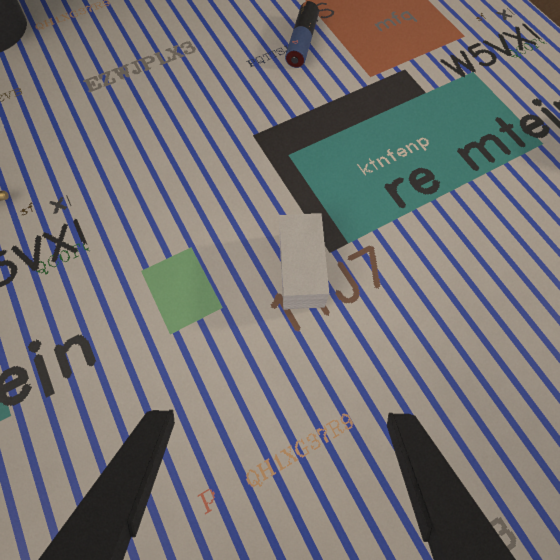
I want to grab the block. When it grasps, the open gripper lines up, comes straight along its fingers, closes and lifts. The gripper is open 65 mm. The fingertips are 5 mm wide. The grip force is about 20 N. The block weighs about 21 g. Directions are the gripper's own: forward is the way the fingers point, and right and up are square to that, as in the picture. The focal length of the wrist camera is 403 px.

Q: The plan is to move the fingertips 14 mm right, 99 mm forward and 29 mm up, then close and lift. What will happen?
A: The fingers miss it, and close on air.
